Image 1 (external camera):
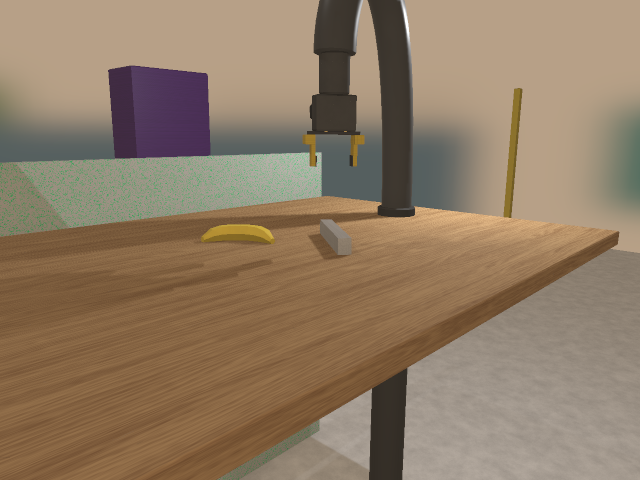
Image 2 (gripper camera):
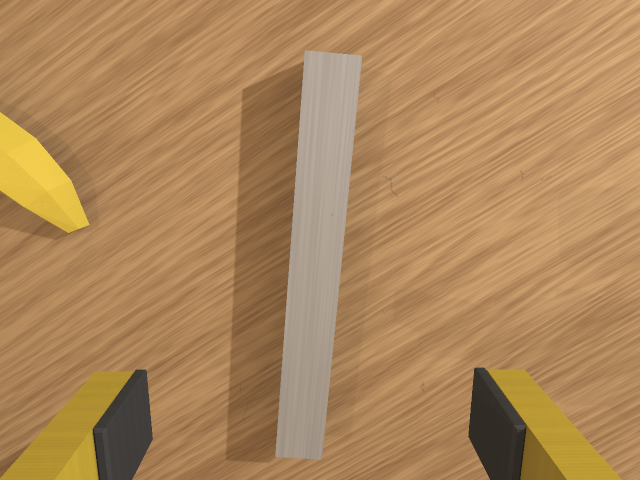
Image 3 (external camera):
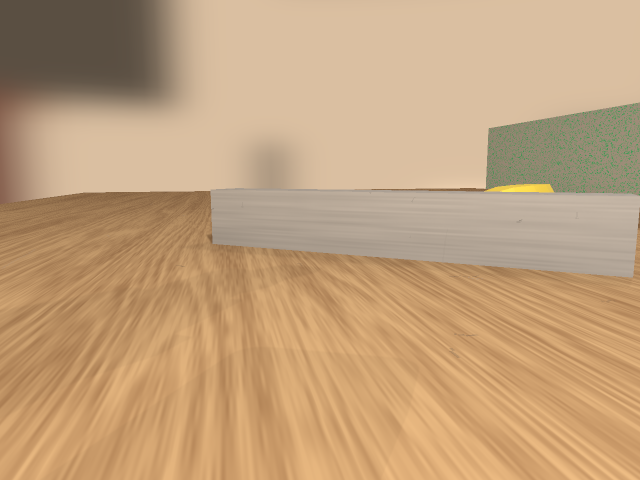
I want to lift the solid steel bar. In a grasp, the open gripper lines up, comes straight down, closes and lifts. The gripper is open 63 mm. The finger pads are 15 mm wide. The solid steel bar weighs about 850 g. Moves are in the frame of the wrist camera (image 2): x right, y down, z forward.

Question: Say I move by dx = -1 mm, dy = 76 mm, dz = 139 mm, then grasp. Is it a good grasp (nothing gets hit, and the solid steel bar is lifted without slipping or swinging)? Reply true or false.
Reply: false

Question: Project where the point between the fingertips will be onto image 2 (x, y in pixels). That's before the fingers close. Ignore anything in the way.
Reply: (315, 459)

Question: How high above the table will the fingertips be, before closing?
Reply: 18 mm
